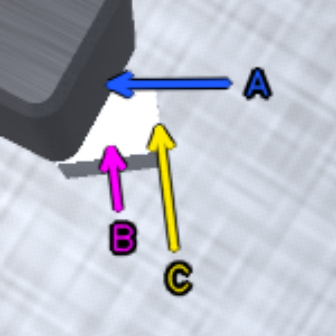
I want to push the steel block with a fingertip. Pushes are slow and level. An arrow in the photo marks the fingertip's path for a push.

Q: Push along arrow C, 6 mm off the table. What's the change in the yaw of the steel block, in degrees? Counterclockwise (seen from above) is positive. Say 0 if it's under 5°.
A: 38
